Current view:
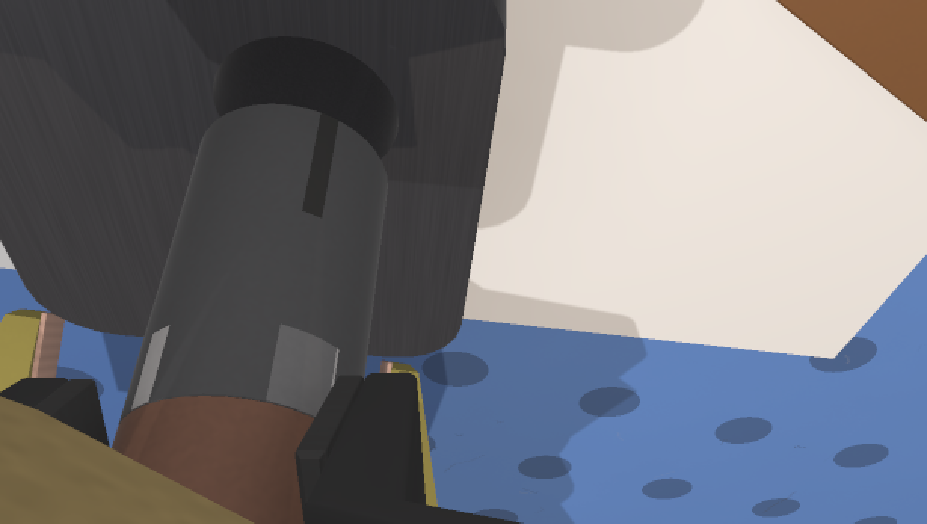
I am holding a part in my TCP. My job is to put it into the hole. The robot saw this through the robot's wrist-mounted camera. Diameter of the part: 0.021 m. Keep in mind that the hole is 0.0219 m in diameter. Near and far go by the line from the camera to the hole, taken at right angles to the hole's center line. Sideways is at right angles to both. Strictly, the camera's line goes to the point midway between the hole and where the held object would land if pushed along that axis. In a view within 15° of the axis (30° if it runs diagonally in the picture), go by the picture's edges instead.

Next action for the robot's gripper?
It's lined up and straight, so push it straight in.
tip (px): (296, 172)
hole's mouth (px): (307, 112)
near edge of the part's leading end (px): (309, 106)
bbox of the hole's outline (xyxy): [213, 36, 398, 175]
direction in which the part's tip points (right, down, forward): [-0.03, -0.84, 0.54]
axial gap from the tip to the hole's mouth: 10.2 mm
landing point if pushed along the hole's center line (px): (308, 112)
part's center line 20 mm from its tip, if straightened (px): (269, 311)
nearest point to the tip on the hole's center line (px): (296, 172)
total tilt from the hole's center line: 0.5°
